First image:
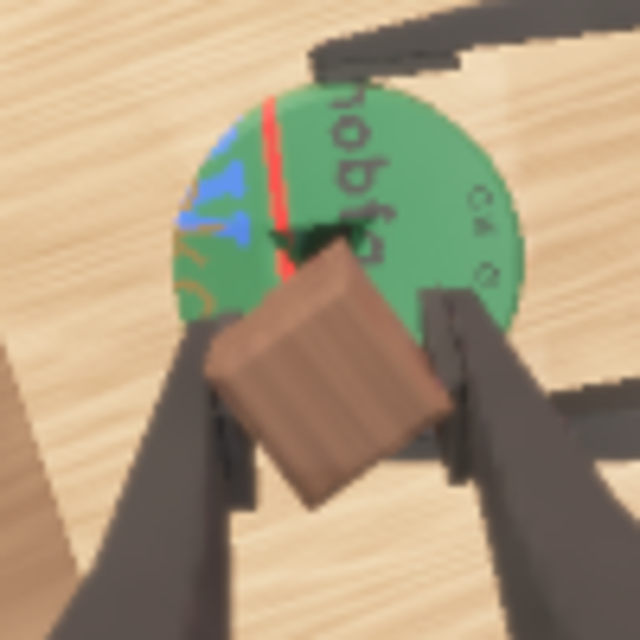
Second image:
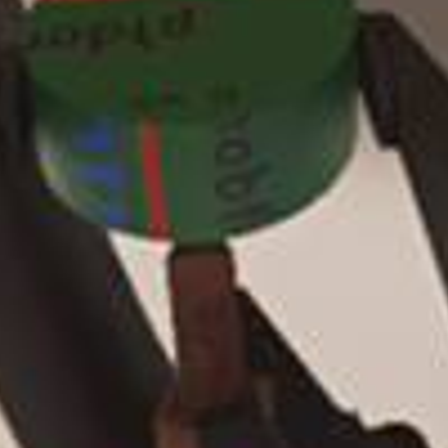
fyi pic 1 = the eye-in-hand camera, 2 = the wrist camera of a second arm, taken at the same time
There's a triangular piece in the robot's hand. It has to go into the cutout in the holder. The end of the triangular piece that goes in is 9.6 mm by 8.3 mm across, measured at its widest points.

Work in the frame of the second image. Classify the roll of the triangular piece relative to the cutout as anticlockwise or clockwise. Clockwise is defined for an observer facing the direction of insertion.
Anticlockwise

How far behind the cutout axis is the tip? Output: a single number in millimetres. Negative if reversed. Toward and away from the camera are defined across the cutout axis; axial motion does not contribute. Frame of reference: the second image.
1

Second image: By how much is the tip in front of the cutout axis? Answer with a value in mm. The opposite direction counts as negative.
-1

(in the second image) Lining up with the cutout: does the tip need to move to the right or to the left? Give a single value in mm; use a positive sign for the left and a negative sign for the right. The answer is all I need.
0
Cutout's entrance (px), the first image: x=322, y=256
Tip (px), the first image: x=320, y=288
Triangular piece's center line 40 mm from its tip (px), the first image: x=328, y=382
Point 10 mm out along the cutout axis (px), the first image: x=324, y=270
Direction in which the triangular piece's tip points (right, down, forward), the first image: [-0.05, -0.07, 1.00]
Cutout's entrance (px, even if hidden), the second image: x=187, y=119
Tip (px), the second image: x=198, y=239
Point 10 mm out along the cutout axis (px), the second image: x=193, y=180
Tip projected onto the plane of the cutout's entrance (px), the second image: x=186, y=116
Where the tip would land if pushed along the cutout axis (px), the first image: x=317, y=255

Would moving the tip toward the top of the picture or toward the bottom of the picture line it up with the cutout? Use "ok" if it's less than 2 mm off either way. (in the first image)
ok
